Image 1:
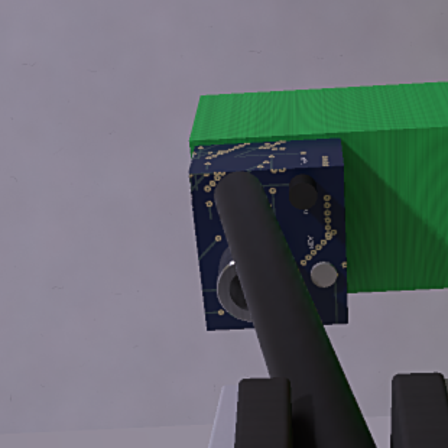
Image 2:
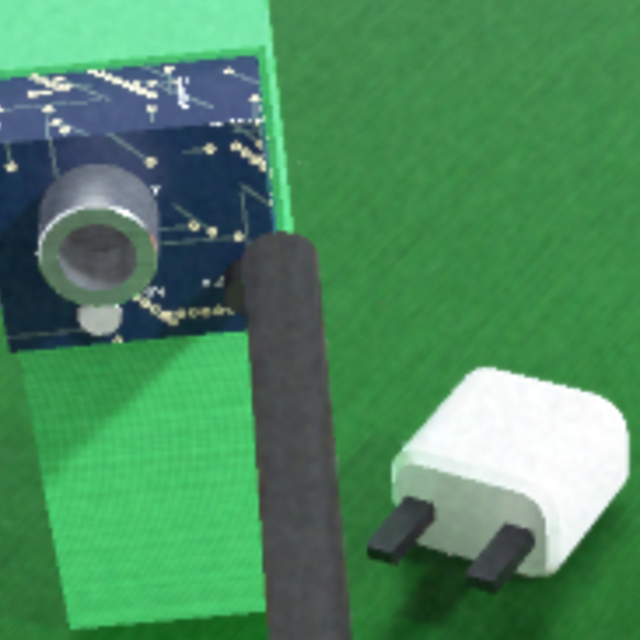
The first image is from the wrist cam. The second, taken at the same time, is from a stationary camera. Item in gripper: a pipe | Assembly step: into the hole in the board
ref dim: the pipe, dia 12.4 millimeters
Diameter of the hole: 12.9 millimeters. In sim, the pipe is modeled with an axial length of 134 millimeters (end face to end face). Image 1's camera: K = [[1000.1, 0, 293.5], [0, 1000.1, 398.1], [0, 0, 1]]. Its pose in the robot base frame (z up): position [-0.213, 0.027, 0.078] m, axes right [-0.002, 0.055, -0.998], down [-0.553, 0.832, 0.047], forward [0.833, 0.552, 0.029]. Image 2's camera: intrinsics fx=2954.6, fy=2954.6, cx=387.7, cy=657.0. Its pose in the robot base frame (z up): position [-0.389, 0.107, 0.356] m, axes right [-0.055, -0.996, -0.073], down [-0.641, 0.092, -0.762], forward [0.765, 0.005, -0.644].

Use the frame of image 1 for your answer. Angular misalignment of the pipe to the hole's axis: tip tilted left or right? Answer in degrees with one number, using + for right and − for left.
-10
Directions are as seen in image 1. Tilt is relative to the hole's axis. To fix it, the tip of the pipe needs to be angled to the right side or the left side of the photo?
It needs to be angled to the right side.
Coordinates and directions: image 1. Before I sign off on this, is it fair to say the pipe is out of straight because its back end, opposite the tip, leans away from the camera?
No
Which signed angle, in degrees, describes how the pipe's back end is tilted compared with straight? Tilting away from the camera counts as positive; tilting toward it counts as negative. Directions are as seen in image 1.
-2°
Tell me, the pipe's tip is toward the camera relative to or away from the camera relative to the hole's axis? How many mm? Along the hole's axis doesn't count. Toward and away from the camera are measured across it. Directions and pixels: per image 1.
29.7 mm toward
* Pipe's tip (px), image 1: [239, 195]
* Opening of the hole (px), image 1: [253, 290]
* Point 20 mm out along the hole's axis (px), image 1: [250, 326]
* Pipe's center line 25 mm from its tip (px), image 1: [253, 235]
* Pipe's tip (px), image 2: [280, 259]
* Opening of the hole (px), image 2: [97, 257]
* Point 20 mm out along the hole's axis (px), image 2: [95, 324]
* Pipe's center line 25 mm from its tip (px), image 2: [289, 367]
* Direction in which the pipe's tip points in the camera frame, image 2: [-0.08, -0.77, 0.64]
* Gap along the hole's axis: 7.3 mm
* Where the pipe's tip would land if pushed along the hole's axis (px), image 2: [279, 236]
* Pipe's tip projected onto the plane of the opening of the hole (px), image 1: [240, 184]
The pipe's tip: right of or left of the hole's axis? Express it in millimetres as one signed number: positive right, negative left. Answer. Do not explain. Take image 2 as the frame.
29.9
